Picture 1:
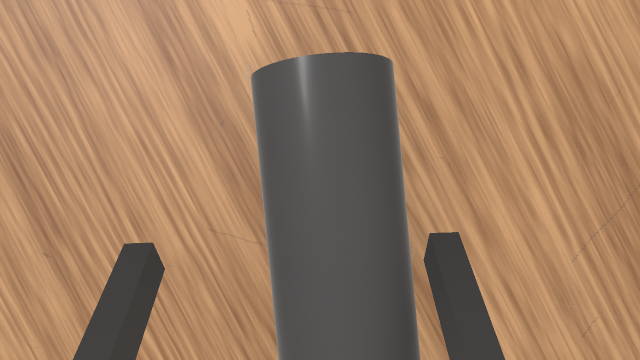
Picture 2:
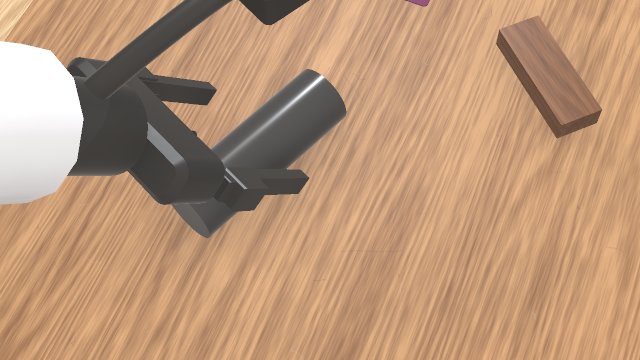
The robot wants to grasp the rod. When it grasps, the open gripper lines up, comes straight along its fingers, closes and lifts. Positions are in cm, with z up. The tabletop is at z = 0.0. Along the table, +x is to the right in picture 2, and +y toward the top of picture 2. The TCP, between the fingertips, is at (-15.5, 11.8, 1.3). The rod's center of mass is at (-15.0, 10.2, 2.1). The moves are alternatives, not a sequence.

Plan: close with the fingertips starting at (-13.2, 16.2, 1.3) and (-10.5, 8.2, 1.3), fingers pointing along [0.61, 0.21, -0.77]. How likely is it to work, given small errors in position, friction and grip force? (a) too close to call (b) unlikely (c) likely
c

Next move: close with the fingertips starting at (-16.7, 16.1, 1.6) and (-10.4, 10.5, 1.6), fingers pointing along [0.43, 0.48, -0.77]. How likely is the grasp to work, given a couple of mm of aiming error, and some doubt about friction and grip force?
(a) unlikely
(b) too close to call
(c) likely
c

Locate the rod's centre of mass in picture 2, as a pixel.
(257, 151)

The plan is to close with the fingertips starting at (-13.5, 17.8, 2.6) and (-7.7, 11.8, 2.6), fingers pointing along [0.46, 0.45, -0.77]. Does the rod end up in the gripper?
Yes

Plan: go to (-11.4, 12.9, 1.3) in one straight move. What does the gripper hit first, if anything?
Nothing

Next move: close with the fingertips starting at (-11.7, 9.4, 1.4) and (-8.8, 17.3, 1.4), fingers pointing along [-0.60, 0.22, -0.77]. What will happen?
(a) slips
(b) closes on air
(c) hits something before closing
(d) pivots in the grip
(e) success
a

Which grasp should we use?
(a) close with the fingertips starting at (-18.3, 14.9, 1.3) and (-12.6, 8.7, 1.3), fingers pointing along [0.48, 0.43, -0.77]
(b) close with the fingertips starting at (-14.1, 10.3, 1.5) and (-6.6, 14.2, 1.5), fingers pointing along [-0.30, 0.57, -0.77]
(a)

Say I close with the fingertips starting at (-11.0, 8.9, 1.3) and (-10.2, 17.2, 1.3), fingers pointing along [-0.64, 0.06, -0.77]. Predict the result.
A finger catches its edge, and pushes it aside.

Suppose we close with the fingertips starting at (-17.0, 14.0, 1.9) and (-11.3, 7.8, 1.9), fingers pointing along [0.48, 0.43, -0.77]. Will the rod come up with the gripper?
Yes.

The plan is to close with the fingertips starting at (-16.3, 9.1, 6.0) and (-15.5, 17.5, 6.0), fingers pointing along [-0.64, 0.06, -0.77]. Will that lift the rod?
No.
